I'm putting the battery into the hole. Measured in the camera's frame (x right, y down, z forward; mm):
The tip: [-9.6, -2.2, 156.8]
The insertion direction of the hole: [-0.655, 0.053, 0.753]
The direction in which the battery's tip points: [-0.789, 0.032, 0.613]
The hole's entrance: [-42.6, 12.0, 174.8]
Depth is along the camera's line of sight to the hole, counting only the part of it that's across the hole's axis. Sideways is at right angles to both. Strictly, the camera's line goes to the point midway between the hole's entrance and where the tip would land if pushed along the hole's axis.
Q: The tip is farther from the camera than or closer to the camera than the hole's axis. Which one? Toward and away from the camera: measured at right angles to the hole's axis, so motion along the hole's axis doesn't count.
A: Farther
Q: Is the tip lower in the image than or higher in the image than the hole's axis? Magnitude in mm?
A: Higher, 11.8 mm
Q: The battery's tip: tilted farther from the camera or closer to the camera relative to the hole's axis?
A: Closer
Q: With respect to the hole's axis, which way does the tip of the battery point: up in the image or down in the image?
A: Up
